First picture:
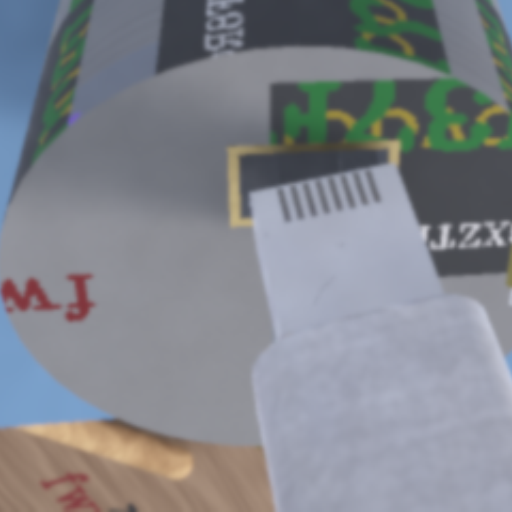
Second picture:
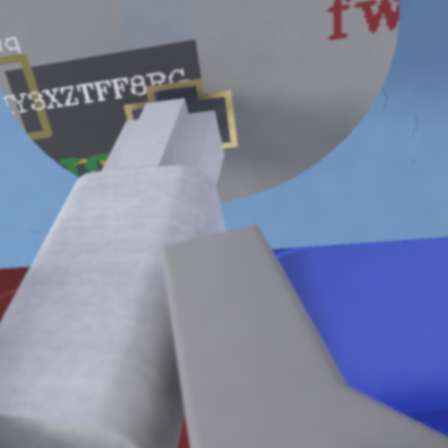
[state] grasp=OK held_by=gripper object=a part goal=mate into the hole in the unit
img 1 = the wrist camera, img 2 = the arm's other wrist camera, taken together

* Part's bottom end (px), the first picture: x=324, y=203
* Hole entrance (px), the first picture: x=314, y=183
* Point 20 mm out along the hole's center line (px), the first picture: x=328, y=388
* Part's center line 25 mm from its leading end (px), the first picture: x=409, y=489
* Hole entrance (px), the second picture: x=181, y=125
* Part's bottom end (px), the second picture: x=175, y=137
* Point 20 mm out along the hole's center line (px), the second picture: x=176, y=226
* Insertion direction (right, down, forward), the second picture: [0.16, -0.63, 0.76]
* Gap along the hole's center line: 0.24 cm
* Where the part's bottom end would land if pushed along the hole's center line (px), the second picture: x=175, y=126
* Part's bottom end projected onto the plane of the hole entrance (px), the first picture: x=322, y=183
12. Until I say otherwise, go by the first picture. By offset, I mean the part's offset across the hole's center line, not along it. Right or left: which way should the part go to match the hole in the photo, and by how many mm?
Left, 0.7 mm
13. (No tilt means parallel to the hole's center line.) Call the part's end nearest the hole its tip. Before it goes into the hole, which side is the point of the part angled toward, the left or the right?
It's angled toward the left.
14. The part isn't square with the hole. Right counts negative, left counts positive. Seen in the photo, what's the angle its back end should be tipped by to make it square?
8.9°
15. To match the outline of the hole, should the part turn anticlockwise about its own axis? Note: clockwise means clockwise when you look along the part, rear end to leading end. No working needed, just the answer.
No
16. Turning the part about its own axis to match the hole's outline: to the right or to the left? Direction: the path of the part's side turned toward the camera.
Right
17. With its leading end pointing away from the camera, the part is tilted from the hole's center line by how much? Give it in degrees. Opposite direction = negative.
-3.8
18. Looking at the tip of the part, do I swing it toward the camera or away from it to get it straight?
Away
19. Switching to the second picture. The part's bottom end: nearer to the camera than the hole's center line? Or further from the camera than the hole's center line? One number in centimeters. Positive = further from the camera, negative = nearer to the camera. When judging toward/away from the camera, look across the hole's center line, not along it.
0.02
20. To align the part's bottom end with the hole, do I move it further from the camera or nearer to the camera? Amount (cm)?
Nearer, 0.02 cm
